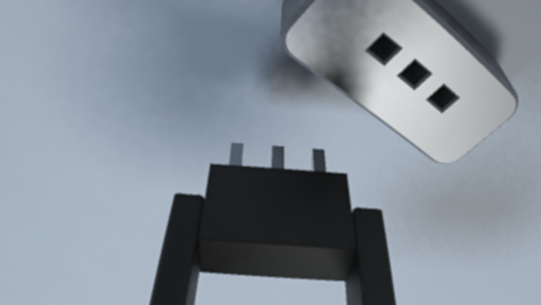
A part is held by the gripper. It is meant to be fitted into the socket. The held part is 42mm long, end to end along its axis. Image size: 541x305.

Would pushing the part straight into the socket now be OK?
Not yet. Twist the part 33° clockwise, as seen from its tail end. Move the part 42 mm right and 19 mm toward the camera. Then push it straight in.
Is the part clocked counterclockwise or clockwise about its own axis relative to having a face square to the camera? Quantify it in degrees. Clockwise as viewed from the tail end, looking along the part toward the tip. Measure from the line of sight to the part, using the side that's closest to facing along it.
clockwise, 4°
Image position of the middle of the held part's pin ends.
[277, 150]
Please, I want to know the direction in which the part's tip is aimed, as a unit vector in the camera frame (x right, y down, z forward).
[0.03, -0.72, 0.70]
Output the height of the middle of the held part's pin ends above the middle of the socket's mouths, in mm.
2 mm
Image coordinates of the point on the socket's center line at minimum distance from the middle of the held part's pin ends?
[416, 78]
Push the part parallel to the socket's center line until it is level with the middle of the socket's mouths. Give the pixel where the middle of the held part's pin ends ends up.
[277, 146]
